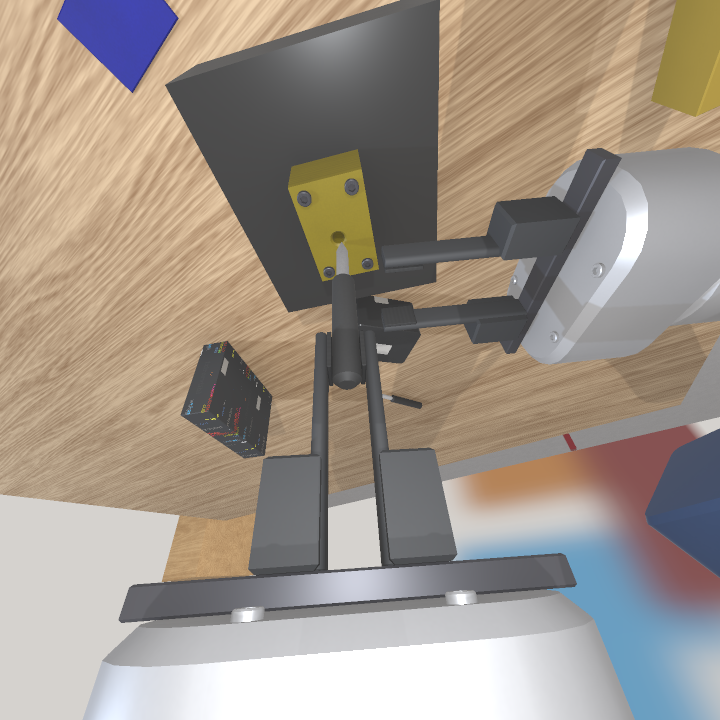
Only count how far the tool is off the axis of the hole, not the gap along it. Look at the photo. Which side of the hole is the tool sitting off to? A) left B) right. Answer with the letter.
B

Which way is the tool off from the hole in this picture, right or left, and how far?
Right, 1 mm

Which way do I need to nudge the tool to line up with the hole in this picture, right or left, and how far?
Left, 1 mm

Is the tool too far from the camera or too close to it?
Too far from the camera, by 2 mm.
